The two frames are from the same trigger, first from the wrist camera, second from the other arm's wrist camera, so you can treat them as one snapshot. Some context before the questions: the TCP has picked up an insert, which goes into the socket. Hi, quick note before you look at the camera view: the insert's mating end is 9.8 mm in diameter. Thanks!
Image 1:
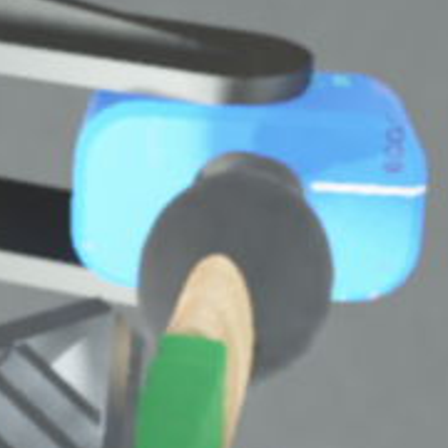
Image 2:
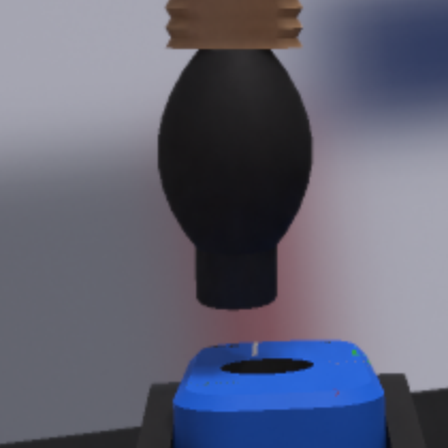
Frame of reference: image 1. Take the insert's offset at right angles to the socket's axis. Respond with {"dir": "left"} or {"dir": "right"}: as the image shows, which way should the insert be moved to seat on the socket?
{"dir": "left"}

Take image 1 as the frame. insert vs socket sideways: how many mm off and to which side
2.6 mm, right

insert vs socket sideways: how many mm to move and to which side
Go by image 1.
2.6 mm, left

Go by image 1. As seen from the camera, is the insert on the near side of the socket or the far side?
near

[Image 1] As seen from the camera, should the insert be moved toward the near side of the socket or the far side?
far

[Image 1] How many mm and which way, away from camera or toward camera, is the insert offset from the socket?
3.2 mm toward the camera.

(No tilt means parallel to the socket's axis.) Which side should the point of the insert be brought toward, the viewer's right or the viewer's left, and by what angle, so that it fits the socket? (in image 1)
The viewer's left, 9.8°

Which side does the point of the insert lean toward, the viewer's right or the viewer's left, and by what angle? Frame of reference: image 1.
The viewer's right, 9.8°
